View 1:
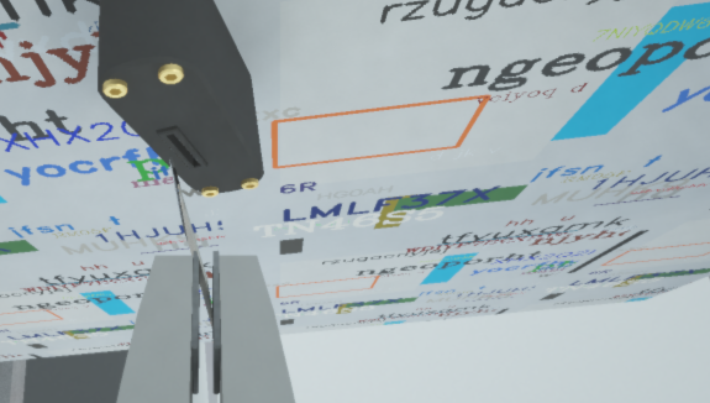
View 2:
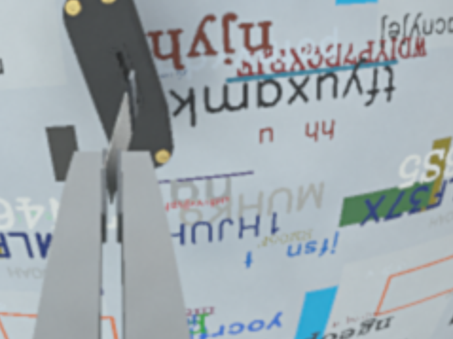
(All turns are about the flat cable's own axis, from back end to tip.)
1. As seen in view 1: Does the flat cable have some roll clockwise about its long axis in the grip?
no
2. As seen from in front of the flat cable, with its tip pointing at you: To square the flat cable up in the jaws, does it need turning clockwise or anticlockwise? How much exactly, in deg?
anticlockwise, 6°
